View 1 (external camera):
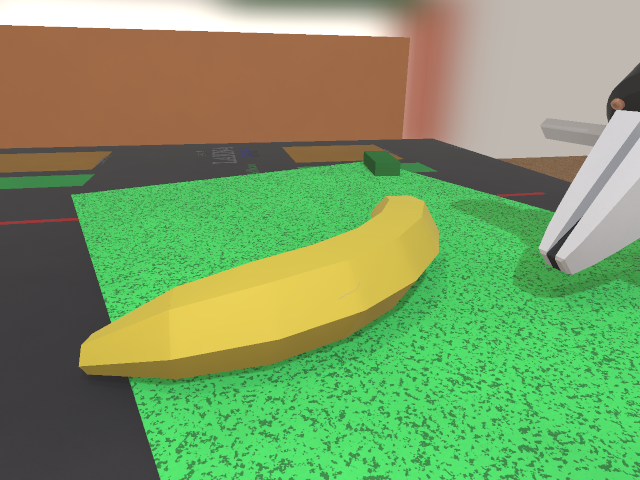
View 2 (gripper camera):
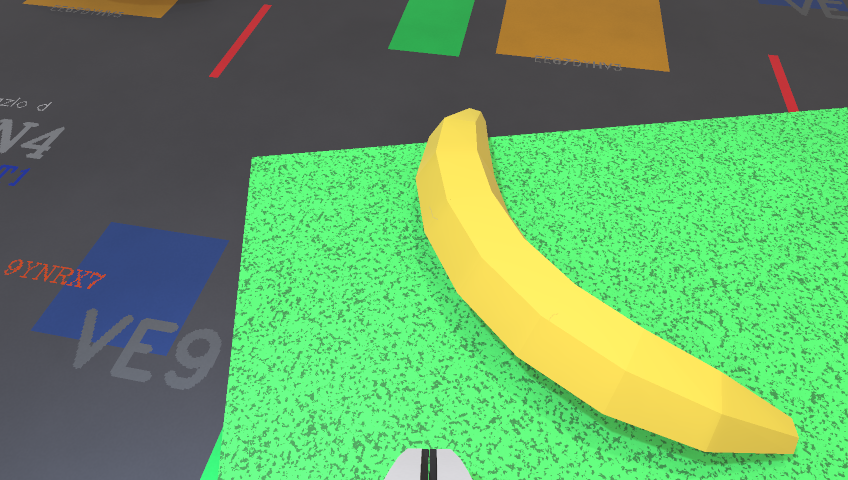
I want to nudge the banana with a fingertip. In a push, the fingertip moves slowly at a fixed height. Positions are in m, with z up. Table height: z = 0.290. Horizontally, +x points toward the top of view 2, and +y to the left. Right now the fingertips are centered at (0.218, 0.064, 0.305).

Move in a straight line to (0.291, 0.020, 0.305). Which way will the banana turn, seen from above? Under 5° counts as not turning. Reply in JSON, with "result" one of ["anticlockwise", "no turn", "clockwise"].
{"result": "anticlockwise"}
